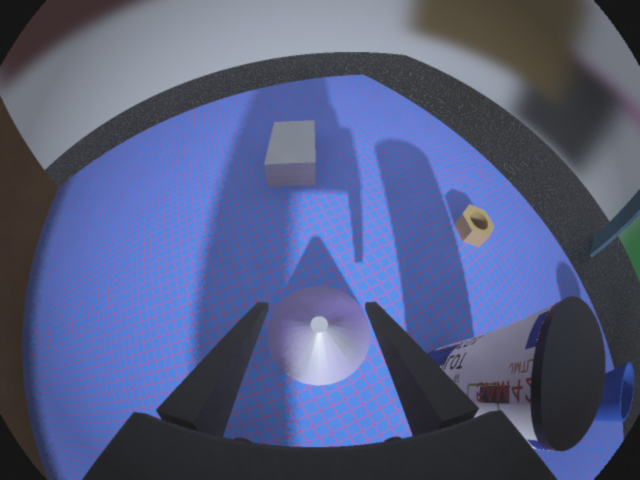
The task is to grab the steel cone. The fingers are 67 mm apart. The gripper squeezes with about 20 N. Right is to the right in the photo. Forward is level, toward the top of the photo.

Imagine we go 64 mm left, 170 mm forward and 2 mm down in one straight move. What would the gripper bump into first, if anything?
The plastic block
